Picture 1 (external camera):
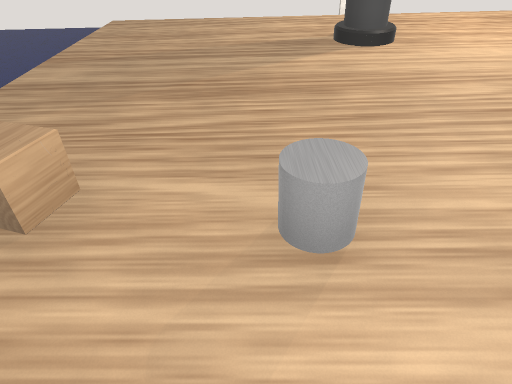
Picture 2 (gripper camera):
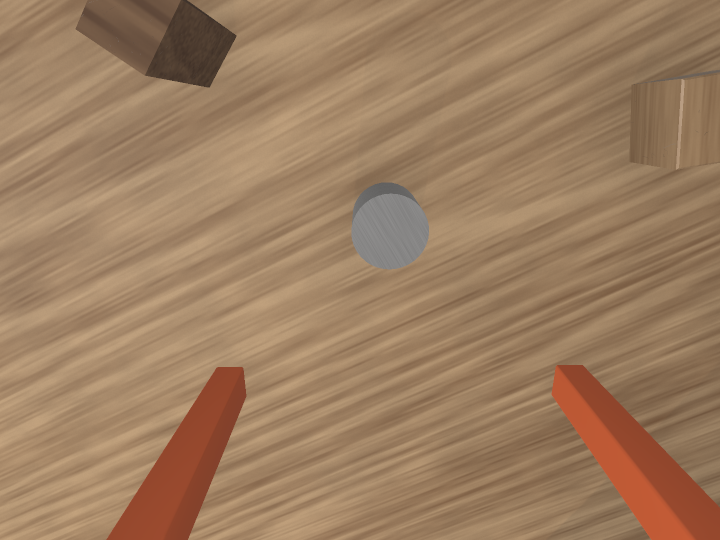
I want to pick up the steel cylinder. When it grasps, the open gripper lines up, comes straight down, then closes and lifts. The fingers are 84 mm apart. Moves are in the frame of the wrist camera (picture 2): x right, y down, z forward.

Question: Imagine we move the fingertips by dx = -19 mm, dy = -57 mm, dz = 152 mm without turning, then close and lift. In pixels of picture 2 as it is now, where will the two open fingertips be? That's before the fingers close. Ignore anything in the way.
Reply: (277, 226) and (414, 225)

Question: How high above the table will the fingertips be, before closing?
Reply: 21 mm

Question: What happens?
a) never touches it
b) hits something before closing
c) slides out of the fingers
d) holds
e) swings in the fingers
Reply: b
